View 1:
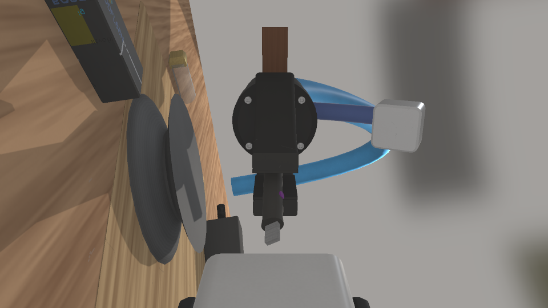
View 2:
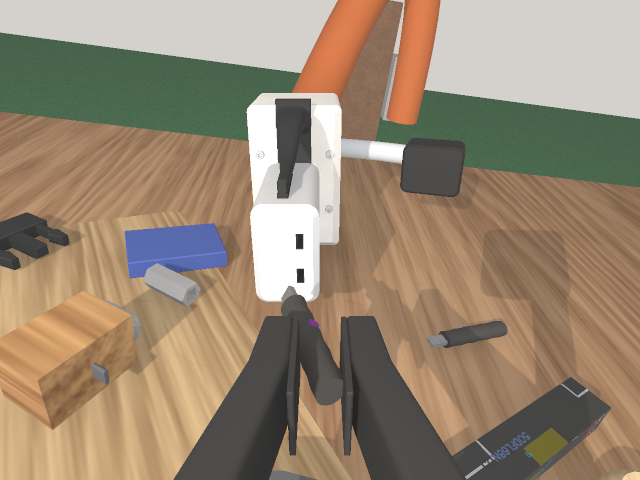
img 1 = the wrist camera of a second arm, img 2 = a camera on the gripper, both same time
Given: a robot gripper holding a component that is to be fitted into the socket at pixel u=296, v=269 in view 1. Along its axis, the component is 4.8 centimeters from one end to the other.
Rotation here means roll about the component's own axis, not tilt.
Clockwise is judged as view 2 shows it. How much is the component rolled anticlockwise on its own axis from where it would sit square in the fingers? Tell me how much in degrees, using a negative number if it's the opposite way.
-31
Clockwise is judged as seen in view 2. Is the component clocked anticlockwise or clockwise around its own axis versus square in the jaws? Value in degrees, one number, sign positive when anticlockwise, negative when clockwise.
-31
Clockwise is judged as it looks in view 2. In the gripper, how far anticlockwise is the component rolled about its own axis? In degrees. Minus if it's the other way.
-31
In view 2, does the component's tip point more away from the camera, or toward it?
Away
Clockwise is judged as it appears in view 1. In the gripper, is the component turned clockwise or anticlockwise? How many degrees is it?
Anticlockwise, 31°
